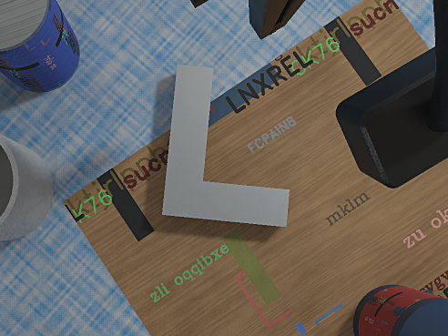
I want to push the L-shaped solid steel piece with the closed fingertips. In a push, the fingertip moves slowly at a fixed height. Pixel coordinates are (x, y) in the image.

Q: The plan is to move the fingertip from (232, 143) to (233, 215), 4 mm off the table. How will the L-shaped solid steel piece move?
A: It slides, and turns clockwise by about 15° (seen from above).
